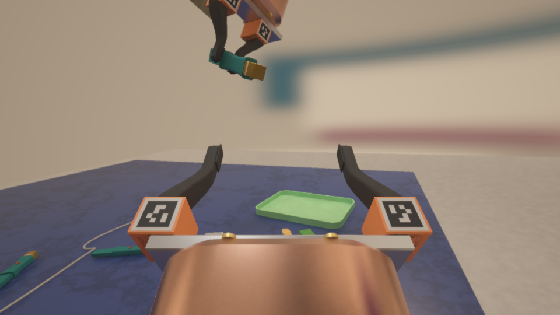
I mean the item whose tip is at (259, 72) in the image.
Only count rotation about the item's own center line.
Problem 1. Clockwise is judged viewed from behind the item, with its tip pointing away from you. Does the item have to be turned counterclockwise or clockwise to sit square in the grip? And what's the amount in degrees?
Counterclockwise, 20.9 degrees
